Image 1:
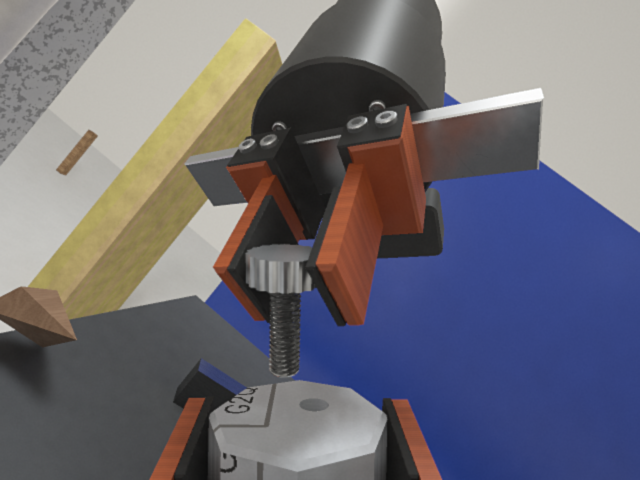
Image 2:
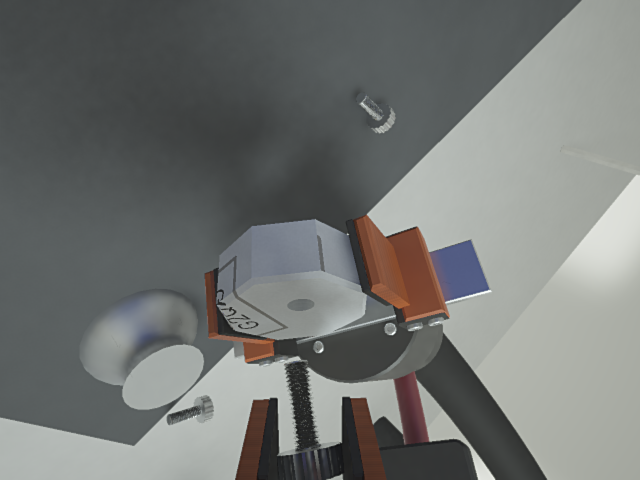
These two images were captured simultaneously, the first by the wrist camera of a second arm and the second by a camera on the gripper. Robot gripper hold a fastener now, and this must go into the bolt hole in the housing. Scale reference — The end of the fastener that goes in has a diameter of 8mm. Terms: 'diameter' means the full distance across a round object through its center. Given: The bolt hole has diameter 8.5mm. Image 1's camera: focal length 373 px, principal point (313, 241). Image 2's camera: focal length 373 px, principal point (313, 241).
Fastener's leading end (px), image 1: (284, 369)
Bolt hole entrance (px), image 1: (313, 404)
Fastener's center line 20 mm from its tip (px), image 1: (285, 296)
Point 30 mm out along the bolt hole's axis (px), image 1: (316, 300)
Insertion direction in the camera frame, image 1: [-0.02, 1.00, 0.00]
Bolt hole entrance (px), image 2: (300, 305)
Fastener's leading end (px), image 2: (295, 362)
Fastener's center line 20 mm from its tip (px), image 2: (306, 432)
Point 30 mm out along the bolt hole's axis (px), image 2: (308, 410)
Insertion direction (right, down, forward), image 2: [-0.08, -0.82, 0.57]
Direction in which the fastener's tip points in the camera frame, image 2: [-0.17, -0.90, 0.41]
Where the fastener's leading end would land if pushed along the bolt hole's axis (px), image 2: (293, 322)
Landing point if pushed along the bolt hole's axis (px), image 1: (283, 421)

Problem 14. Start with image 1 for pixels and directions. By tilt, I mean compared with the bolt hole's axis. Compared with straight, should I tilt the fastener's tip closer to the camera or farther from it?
Closer to the camera.

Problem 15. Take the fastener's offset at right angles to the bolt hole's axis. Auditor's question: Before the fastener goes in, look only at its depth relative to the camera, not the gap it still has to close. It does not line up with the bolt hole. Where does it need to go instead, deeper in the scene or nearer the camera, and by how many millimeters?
Deeper in the scene, 10.2 mm

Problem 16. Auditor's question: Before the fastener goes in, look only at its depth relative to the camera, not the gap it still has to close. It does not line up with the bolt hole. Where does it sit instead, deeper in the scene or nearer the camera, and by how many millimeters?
Nearer the camera, 10.2 mm

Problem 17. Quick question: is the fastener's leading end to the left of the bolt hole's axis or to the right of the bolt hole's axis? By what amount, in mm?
8.2 mm left

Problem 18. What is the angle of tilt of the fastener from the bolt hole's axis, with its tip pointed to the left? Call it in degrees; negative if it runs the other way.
0

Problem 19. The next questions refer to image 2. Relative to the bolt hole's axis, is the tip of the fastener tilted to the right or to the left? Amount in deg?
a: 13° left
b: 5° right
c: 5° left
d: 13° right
c
